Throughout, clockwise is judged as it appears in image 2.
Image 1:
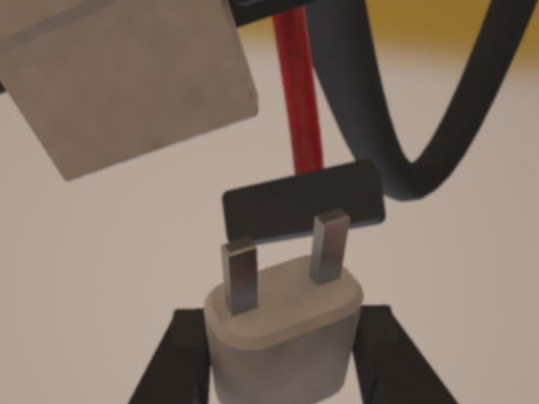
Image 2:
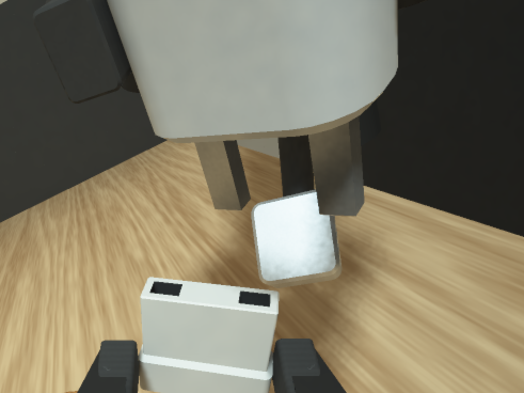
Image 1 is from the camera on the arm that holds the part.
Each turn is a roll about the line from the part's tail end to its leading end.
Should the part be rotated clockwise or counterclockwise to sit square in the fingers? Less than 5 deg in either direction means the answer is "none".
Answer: Counterclockwise

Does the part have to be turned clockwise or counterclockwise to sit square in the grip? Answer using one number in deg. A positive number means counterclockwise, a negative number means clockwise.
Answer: 24.3
